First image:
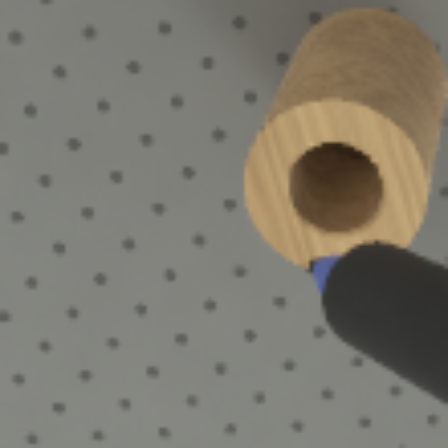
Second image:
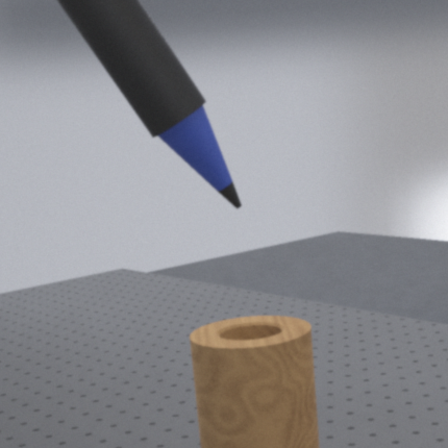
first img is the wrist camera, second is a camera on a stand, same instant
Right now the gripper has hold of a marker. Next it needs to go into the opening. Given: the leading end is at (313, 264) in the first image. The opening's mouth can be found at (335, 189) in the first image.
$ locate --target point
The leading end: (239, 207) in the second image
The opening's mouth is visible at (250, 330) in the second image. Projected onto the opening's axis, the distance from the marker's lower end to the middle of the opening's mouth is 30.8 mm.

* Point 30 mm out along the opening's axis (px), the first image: (312, 261)
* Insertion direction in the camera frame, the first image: [0.04, -0.48, 0.87]
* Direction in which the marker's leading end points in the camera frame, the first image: [-0.42, -0.27, 0.87]
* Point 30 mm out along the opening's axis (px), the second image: (240, 210)
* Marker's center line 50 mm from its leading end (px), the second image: (114, 23)
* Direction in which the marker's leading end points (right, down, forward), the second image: [0.53, 0.79, 0.31]
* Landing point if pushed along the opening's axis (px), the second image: (249, 330)
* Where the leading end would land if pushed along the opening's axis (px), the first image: (336, 190)
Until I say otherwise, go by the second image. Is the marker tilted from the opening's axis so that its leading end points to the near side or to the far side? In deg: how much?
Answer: Far side, 6°
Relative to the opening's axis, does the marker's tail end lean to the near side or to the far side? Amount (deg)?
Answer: Near side, 6°
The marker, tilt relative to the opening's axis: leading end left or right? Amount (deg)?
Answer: Right, 29°
